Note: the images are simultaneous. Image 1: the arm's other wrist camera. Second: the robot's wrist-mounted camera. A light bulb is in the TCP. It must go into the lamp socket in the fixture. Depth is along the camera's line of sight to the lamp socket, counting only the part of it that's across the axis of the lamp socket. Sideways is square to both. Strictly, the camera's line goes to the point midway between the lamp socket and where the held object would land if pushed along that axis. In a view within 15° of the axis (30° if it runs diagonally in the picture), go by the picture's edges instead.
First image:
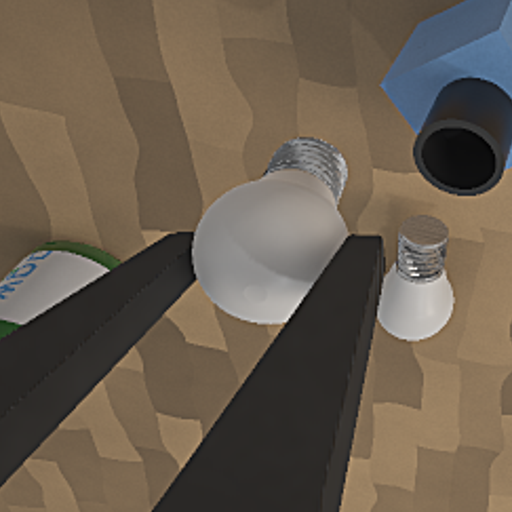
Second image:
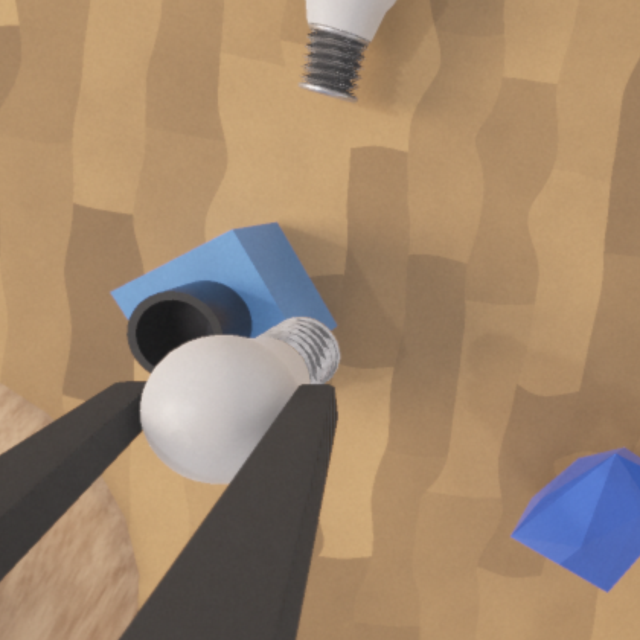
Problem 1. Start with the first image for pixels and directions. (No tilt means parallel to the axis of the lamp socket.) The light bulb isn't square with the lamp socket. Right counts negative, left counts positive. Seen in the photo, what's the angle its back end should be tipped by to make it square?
6°

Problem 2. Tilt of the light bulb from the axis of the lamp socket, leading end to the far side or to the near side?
Far side

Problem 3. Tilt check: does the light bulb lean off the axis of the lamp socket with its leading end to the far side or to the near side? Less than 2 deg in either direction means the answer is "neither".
Far side

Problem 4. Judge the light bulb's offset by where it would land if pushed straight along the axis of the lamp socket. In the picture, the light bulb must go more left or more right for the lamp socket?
More right

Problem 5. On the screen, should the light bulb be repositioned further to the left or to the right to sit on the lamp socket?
It should be repositioned further to the right.
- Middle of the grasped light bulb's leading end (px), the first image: [310, 167]
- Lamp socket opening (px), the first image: [459, 159]
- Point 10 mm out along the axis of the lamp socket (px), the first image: [447, 188]
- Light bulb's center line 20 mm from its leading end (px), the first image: [287, 221]
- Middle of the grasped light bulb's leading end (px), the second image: [307, 350]
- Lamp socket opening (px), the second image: [175, 337]
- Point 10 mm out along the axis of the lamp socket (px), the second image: [151, 348]
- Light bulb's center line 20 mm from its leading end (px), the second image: [253, 388]
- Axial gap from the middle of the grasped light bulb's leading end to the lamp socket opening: 6.7 mm
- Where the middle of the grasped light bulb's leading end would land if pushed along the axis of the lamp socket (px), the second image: [316, 343]
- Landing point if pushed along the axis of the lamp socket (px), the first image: [323, 148]

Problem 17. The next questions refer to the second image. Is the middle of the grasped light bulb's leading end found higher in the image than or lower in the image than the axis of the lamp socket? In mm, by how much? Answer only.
14.5 mm lower

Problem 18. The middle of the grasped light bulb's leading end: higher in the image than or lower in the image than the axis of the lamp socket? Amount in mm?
14.5 mm lower
